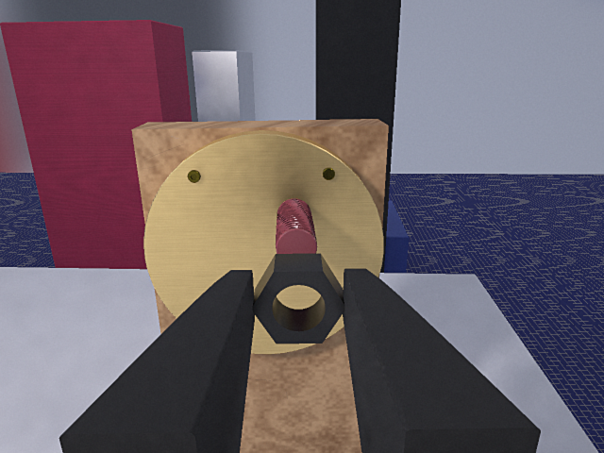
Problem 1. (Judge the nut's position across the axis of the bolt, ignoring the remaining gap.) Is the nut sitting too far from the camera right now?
Yes

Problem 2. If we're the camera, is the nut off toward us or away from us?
away from us

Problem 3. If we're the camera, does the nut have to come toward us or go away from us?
toward us
